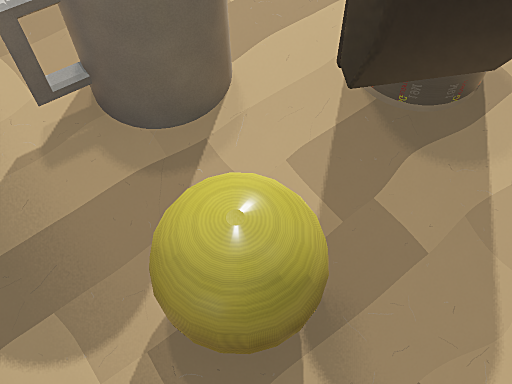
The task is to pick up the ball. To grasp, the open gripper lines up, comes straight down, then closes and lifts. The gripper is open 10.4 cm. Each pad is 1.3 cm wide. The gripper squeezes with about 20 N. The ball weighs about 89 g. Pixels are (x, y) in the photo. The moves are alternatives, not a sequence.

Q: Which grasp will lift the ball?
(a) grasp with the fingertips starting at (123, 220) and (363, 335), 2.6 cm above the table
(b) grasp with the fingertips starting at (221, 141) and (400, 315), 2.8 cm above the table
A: (a)
